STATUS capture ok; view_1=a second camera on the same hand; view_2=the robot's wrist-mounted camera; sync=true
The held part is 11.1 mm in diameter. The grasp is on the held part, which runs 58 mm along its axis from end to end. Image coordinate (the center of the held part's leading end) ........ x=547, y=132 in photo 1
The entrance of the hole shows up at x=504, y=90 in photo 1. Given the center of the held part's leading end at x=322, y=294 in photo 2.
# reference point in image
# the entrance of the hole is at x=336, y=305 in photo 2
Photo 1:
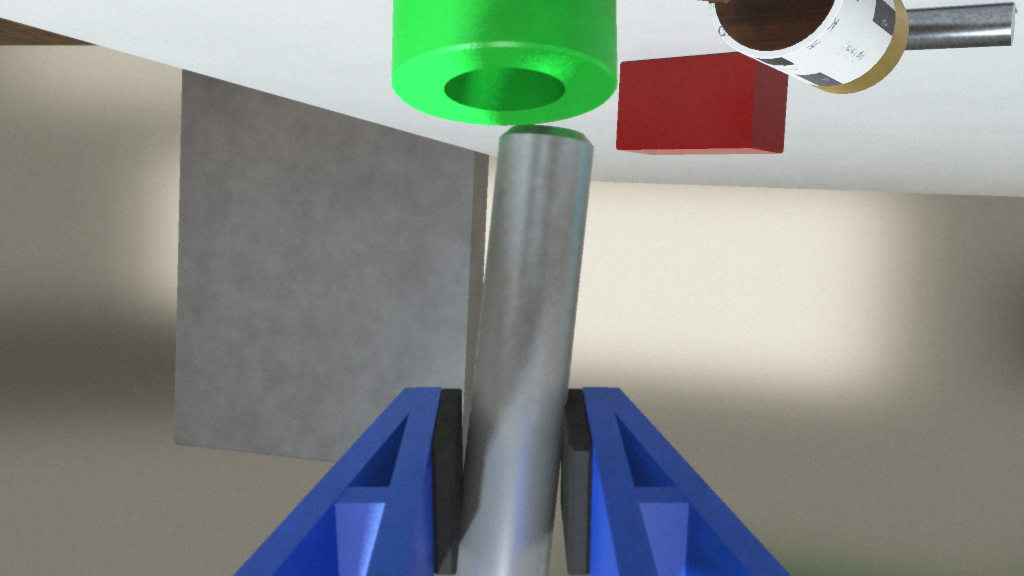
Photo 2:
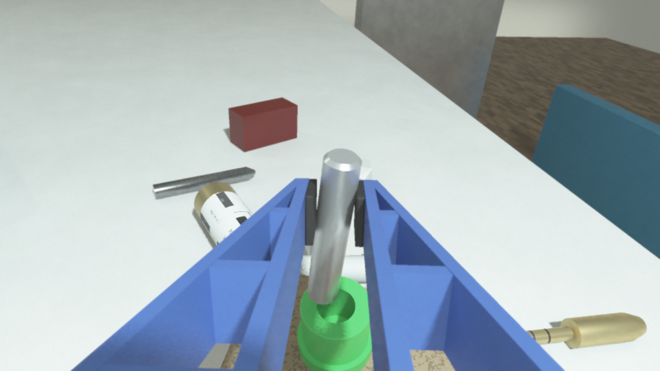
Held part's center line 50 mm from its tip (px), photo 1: x=502, y=558
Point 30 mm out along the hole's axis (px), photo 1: x=504, y=348
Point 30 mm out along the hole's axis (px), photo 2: x=337, y=254
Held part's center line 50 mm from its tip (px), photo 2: x=339, y=179
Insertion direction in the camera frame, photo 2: [0.00, 0.73, 0.69]
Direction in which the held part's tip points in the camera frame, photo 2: [-0.11, 0.82, 0.57]
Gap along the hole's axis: 0.0045 m
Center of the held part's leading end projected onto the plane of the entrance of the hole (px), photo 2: x=322, y=301
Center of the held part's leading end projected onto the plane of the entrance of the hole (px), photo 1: x=547, y=95
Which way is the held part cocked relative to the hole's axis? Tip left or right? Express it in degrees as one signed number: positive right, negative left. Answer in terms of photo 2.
-6.5
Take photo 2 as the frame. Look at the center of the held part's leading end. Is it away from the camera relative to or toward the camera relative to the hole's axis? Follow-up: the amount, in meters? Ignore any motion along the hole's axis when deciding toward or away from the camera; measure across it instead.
Away, 0.0017 m
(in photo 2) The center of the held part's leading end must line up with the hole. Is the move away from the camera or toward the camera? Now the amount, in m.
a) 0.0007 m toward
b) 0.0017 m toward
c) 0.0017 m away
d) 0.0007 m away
b
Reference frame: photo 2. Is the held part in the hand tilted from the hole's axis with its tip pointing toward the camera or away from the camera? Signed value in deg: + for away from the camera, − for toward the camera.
-8.6
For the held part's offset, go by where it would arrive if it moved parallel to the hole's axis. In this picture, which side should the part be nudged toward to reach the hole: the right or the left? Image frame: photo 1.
It should be nudged toward the left.
